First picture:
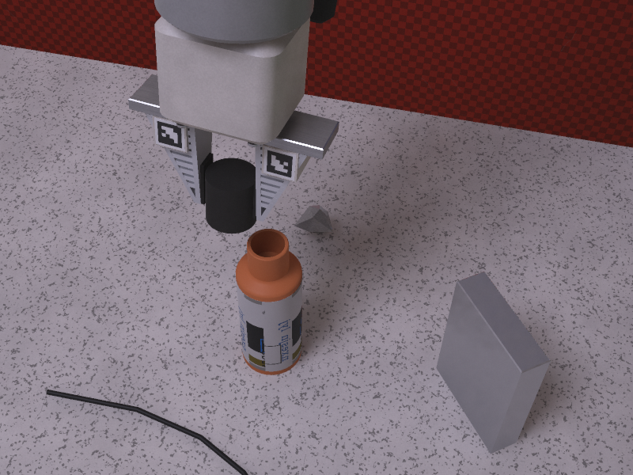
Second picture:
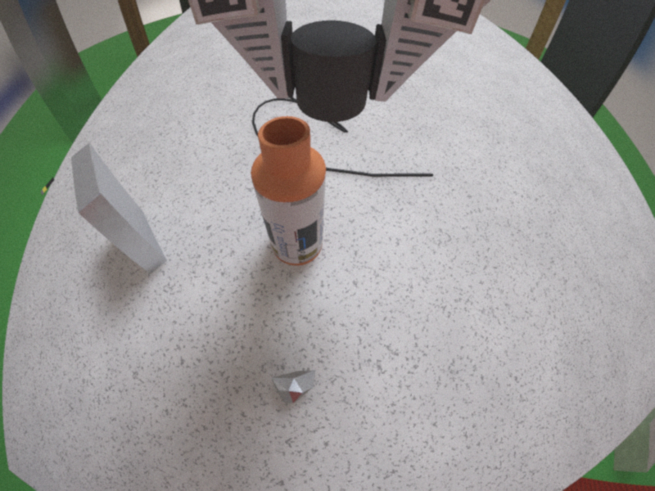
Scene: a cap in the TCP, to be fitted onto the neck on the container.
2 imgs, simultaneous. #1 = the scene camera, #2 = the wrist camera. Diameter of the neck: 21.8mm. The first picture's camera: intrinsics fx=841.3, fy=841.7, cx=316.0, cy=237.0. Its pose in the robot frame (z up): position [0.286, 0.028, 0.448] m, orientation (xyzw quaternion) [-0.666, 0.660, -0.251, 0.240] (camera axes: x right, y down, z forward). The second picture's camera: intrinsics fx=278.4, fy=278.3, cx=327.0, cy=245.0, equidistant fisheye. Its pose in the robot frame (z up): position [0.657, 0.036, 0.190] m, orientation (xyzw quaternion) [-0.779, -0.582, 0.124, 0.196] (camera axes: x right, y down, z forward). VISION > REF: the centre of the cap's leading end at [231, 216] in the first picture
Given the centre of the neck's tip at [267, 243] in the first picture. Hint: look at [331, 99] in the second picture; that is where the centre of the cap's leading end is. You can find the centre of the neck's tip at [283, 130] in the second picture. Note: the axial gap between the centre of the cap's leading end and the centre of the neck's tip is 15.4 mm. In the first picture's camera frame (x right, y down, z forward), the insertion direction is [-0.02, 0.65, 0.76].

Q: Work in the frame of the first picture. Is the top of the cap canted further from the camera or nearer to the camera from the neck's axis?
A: further
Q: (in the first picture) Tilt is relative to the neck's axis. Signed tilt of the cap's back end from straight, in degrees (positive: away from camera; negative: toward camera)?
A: +6°
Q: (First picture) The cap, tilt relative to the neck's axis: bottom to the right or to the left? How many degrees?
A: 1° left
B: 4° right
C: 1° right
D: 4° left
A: D
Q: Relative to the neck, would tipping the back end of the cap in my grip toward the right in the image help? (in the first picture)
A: No
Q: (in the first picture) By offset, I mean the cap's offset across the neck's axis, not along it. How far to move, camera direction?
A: 6 mm toward the camera.
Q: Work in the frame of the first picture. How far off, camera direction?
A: 6 mm too far from the camera.
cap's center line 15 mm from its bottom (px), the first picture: [231, 194]
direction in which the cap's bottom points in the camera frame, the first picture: [-0.07, 0.73, 0.68]
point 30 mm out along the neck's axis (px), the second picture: [277, 66]
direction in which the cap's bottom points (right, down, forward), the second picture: [-0.02, 0.33, 0.94]
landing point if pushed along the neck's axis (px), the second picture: [329, 129]
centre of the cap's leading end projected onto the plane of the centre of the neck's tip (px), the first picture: [233, 236]
